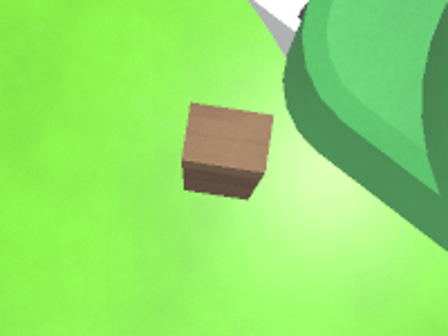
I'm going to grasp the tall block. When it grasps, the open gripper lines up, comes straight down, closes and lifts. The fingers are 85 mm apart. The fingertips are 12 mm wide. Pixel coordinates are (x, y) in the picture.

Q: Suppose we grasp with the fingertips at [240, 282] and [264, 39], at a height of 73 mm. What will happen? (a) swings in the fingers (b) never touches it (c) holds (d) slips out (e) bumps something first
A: c
